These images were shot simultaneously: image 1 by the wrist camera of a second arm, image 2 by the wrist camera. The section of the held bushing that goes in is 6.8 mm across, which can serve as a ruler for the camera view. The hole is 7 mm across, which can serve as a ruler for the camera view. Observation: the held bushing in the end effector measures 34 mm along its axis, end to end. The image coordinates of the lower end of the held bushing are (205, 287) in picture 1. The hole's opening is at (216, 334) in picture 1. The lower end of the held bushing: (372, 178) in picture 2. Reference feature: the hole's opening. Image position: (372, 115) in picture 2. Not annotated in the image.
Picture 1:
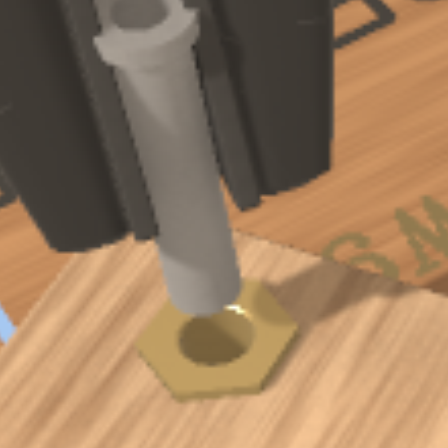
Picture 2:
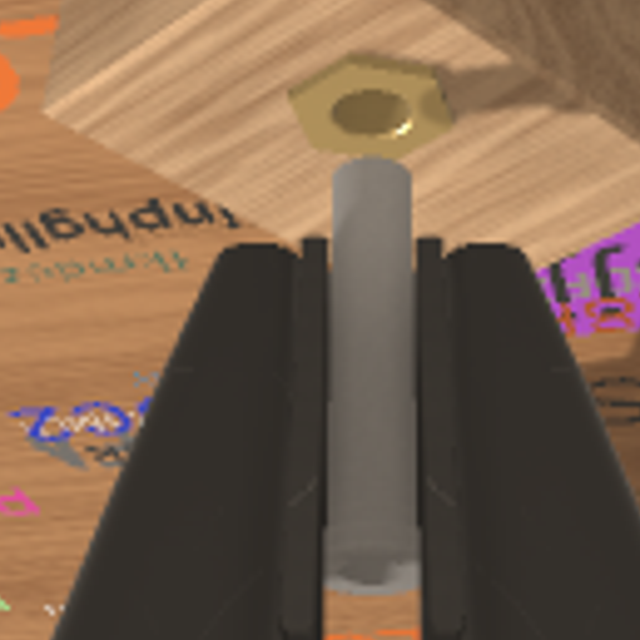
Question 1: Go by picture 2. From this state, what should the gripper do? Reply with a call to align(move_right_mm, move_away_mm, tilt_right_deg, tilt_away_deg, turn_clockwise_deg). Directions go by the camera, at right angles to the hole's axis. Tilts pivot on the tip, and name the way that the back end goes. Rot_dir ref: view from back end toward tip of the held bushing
align(0.0, 0.0, 0, 0, 0)
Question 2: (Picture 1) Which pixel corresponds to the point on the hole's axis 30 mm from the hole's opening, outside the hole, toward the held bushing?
(160, 102)
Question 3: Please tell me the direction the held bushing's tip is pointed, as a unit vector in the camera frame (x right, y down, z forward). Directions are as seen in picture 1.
[0.04, 0.65, 0.76]
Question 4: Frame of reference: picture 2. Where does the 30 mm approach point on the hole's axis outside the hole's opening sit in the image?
(370, 435)
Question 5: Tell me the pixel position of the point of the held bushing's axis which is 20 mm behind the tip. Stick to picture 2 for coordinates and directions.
(372, 396)
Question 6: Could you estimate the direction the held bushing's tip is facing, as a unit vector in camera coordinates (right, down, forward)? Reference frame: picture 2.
[0.00, -0.74, 0.67]
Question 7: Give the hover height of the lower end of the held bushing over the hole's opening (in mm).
7
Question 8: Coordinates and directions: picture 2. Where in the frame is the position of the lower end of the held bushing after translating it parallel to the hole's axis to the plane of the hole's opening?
(372, 115)
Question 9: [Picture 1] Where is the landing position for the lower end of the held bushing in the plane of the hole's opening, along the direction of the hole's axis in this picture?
(217, 335)
